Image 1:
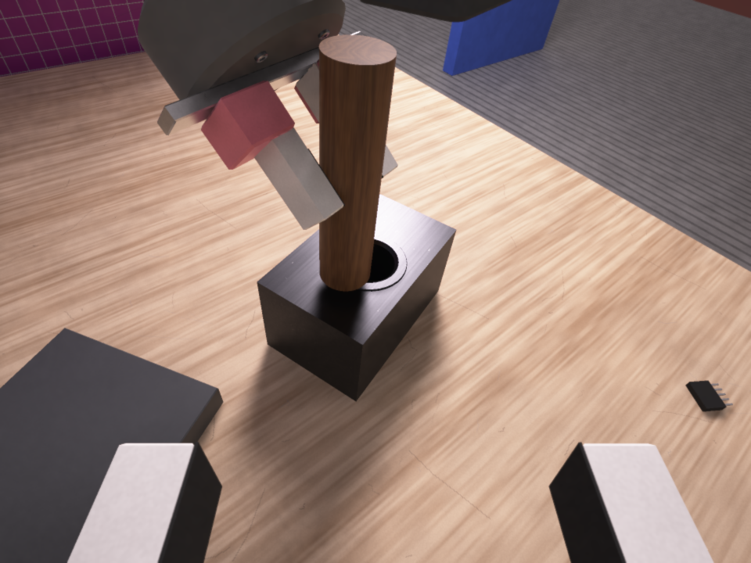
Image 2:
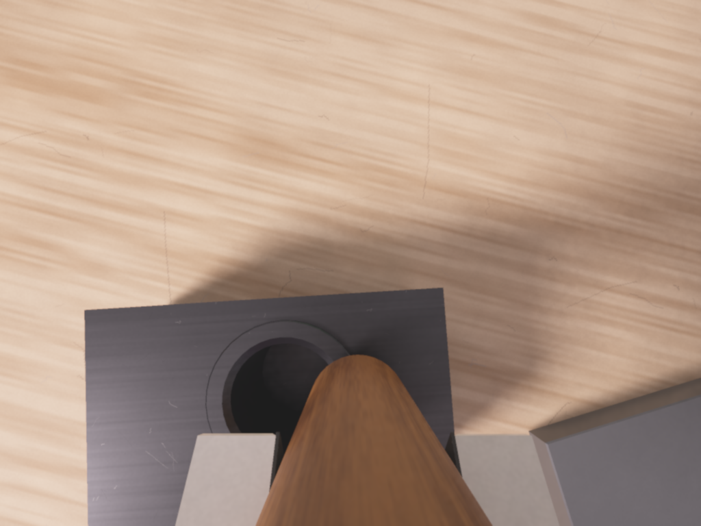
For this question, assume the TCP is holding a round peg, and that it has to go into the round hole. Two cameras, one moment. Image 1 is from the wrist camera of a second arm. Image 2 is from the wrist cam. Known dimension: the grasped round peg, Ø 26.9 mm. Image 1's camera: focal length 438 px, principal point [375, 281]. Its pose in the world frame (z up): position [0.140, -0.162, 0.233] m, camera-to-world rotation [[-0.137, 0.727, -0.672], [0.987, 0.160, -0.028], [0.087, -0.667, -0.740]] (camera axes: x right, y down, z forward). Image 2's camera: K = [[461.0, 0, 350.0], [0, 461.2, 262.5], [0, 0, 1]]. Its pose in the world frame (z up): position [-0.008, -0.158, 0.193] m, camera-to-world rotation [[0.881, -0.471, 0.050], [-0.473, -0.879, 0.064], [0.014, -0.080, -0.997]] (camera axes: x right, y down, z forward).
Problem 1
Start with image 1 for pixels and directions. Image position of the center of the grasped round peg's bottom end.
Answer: [344, 272]
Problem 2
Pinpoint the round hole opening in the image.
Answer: [367, 259]
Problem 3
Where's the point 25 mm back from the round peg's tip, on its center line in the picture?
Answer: [346, 237]
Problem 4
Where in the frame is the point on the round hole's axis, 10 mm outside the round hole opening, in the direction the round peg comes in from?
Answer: [368, 246]
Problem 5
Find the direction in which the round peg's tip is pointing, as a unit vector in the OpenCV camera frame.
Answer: [-0.09, 0.67, 0.73]
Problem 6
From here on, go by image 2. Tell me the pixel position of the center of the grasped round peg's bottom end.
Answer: [358, 403]
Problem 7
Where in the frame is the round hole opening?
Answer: [284, 399]
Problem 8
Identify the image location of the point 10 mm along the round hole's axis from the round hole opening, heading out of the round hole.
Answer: [279, 407]
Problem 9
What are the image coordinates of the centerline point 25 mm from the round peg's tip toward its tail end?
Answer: [360, 429]
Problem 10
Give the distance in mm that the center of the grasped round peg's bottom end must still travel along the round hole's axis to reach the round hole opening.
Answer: 7 mm
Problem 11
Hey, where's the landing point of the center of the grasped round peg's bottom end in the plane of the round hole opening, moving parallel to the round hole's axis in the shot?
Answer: [357, 398]
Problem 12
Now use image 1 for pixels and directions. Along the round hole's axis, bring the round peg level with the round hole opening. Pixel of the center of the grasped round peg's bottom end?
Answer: [344, 280]
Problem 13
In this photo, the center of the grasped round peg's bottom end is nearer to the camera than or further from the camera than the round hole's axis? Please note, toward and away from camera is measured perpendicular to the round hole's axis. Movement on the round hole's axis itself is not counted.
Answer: Nearer
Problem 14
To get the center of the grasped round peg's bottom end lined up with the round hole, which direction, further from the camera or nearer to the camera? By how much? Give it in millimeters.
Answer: 18 mm further
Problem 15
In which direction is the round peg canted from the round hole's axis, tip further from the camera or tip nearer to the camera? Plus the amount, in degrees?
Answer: 1° nearer
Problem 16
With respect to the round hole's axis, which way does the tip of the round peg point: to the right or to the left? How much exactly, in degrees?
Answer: 0°
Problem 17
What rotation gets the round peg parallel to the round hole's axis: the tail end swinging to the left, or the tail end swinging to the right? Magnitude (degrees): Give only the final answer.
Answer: 0°
